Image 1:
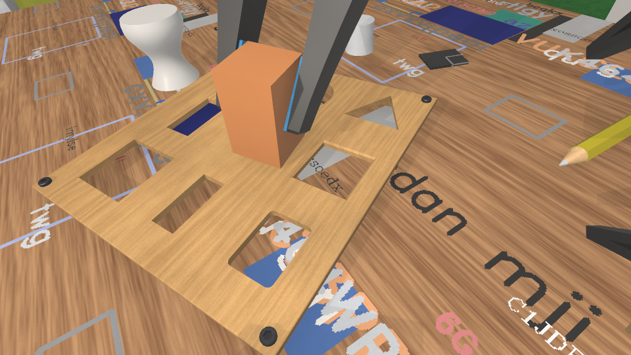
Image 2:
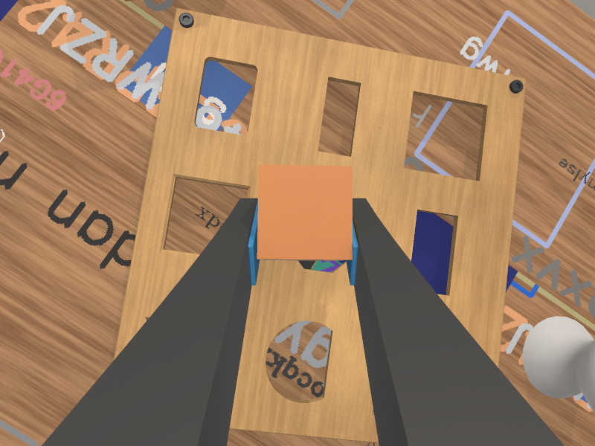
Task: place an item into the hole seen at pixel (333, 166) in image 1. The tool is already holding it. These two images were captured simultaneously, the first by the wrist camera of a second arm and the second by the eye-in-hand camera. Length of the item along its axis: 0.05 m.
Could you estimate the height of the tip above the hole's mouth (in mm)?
2.6 mm
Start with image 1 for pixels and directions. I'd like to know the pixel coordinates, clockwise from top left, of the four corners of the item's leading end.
(260, 121), (305, 134), (280, 169), (232, 152)
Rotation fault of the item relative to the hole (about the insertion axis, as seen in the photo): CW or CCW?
CCW
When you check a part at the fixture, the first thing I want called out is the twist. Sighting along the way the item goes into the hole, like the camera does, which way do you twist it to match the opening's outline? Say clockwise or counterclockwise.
clockwise
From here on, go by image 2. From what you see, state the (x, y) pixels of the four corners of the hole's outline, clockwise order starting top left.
(175, 176), (248, 188), (237, 259), (162, 249)
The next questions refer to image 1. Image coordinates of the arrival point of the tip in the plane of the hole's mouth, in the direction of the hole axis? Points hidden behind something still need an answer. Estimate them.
(270, 146)
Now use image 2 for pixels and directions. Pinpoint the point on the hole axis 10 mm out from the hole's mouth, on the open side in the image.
(203, 215)
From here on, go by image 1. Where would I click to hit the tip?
(269, 143)
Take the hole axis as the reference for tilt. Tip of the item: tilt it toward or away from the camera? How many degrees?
Toward, 3.0°
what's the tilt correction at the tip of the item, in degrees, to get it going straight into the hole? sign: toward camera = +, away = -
+3.0°
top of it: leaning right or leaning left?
right
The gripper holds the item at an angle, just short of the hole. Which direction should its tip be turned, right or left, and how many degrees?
Right, 3.7 degrees
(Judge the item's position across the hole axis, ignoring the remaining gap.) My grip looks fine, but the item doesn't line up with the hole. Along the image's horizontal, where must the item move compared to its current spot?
To the right of it.
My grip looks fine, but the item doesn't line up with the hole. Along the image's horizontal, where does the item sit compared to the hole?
To the left of it.
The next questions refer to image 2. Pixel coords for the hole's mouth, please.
(206, 218)
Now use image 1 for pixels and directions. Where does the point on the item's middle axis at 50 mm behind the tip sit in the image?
(258, 62)
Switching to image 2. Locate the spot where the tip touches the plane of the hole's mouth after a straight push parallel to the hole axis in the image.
(299, 226)
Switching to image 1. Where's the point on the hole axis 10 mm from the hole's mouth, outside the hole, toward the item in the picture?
(333, 152)
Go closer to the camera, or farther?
Closer.
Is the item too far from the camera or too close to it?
Too far from the camera, by 23.5 mm.
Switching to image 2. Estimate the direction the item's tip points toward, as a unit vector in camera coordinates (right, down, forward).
[-0.04, 0.09, 1.00]
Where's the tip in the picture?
(300, 225)
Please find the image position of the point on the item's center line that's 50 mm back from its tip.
(305, 212)
